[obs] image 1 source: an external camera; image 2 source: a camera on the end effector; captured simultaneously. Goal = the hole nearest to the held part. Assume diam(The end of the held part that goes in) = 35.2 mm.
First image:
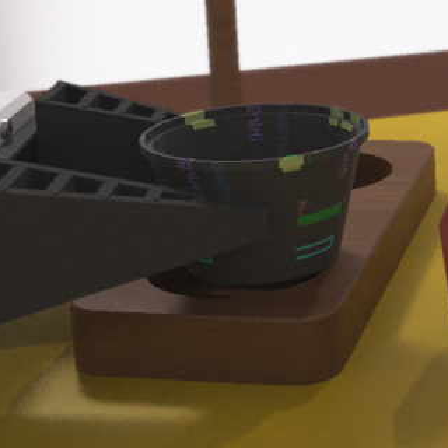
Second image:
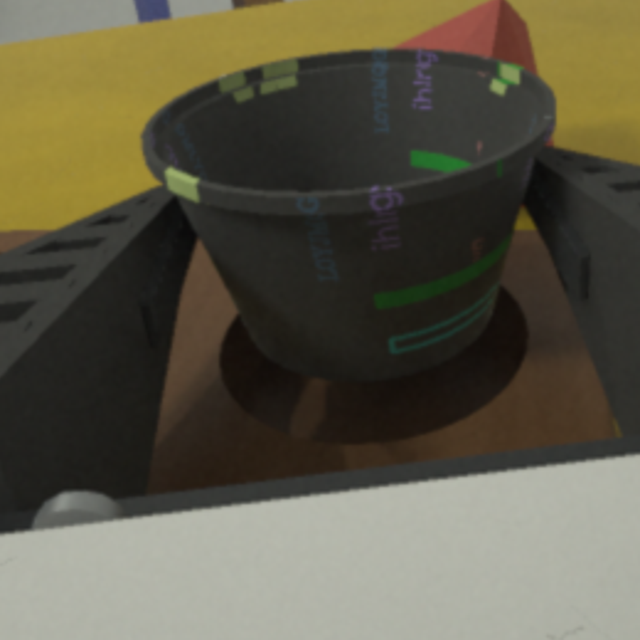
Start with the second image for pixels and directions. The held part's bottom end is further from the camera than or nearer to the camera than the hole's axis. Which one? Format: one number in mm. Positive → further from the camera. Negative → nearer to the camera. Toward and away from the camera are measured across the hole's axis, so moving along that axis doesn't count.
5.6
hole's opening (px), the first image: (239, 261)
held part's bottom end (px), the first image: (262, 255)
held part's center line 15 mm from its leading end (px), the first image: (259, 192)
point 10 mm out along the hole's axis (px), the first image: (236, 220)
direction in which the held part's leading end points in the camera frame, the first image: [0.03, 0.98, 0.17]
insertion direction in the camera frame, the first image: [0.03, 0.98, 0.18]
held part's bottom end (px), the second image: (370, 300)
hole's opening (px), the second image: (373, 331)
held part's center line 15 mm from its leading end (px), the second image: (361, 208)
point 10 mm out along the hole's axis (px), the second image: (367, 269)
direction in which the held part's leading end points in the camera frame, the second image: [0.07, 0.88, 0.47]
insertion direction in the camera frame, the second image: [0.07, 0.88, 0.47]
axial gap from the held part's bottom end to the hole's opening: 1.4 mm
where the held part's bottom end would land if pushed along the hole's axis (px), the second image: (371, 308)
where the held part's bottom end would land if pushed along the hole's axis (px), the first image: (263, 260)

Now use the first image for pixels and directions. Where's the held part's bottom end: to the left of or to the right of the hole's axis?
right

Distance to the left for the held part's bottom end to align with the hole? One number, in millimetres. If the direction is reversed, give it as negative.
5.5
